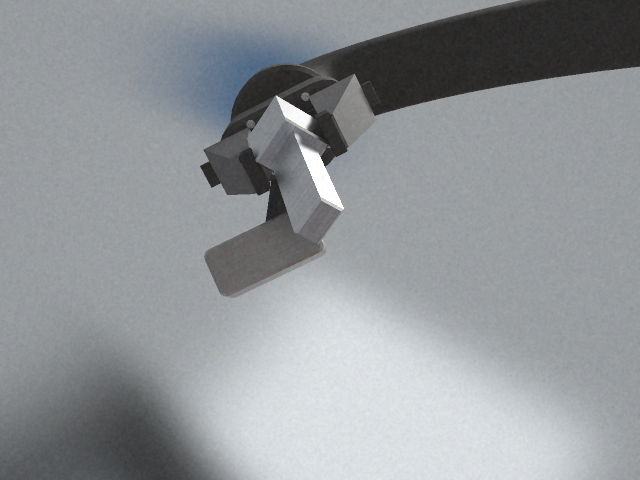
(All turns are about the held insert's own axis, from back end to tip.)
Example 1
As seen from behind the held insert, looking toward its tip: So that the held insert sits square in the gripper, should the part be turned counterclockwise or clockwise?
counterclockwise
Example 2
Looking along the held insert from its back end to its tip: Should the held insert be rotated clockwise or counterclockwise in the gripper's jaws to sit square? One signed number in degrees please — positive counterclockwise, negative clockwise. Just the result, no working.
+31.0
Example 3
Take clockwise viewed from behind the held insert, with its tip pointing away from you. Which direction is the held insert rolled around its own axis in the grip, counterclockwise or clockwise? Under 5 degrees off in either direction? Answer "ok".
clockwise
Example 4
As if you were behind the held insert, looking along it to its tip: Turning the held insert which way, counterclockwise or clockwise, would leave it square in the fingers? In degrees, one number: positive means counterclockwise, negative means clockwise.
+31.0
